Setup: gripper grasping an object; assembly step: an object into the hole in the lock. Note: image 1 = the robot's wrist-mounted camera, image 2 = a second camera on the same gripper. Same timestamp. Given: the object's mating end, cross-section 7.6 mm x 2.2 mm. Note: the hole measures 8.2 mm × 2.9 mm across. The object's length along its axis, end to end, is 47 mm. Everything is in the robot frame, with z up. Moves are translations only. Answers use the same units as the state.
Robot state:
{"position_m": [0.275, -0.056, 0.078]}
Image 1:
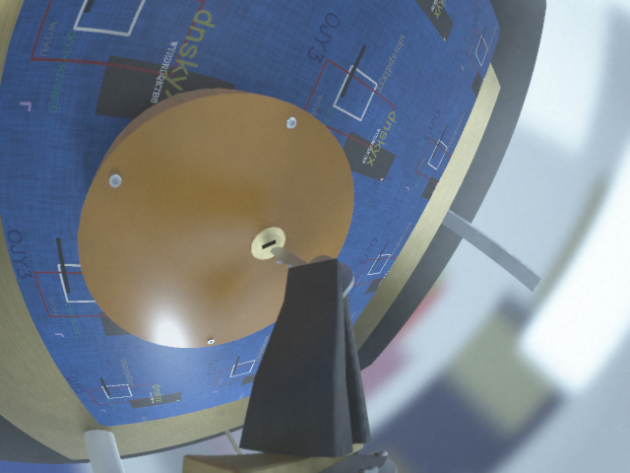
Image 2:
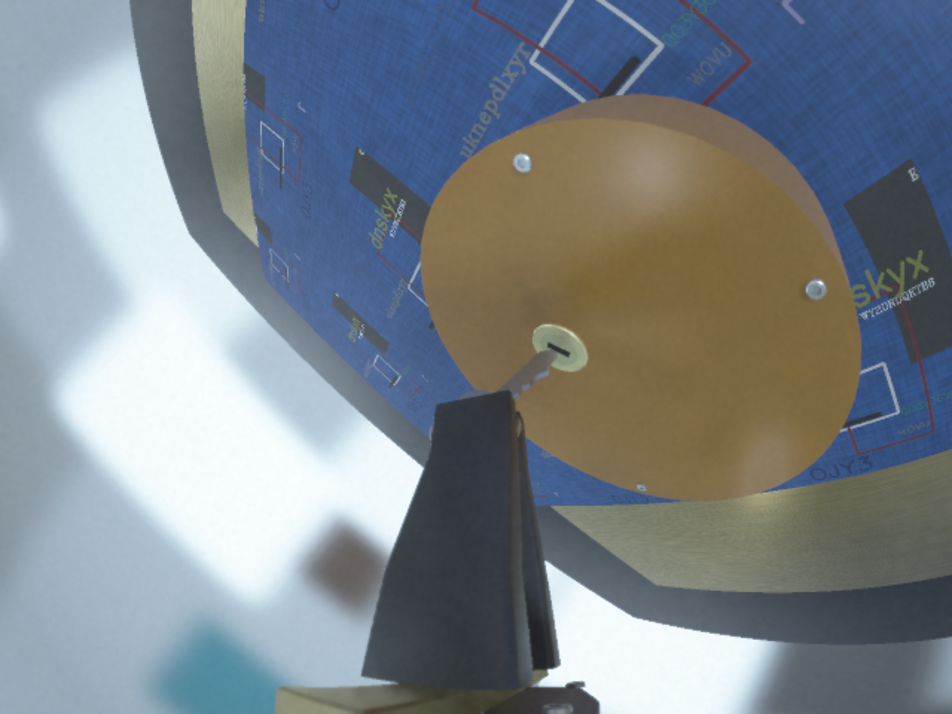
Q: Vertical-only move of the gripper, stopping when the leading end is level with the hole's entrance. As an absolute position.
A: [0.275, -0.056, 0.075]
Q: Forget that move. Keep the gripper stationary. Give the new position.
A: [0.275, -0.056, 0.078]
